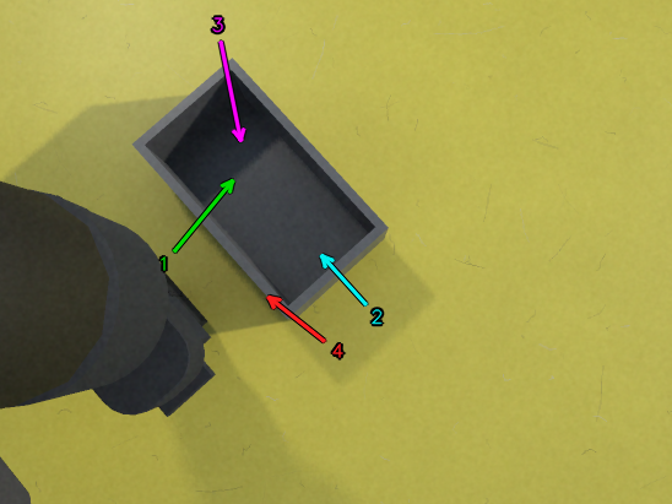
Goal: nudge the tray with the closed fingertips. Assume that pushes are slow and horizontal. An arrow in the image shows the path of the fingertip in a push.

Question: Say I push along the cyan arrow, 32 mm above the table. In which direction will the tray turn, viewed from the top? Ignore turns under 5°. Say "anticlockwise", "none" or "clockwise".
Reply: none
